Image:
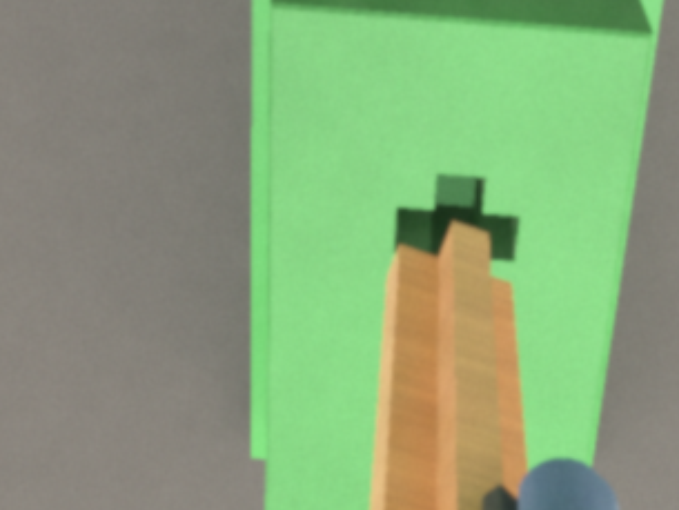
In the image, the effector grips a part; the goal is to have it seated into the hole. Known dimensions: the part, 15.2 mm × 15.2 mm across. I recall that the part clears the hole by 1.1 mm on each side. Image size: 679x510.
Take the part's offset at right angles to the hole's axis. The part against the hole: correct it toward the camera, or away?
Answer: away
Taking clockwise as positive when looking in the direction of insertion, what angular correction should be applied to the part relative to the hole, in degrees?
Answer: -15.9°
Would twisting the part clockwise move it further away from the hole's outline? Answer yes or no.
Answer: Yes
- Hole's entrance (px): x=456, y=234
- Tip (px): x=449, y=278
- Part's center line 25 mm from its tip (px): x=450, y=372
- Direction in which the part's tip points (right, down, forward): [-0.01, -0.58, 0.82]
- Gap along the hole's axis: 21.6 mm
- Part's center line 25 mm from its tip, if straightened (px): x=449, y=372
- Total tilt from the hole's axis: 0.3°
